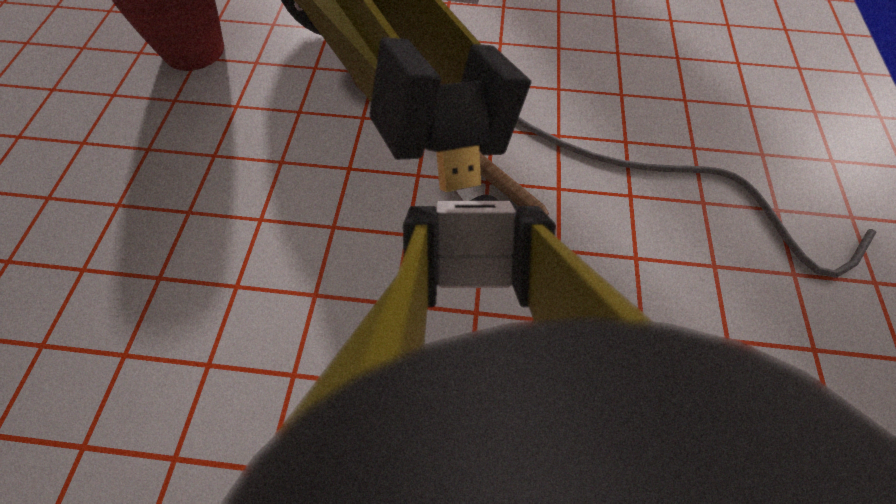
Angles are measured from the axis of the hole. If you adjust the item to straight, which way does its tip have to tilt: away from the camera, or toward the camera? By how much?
Toward the camera, 2 degrees
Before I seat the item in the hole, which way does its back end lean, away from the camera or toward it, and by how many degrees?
Toward the camera, by 2 degrees.
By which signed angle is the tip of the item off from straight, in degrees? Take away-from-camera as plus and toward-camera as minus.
+2°
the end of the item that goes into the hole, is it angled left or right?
right
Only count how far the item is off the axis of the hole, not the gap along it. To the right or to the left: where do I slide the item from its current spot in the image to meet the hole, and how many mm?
To the right, 4.4 mm
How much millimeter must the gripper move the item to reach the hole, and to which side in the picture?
4.4 mm to the right
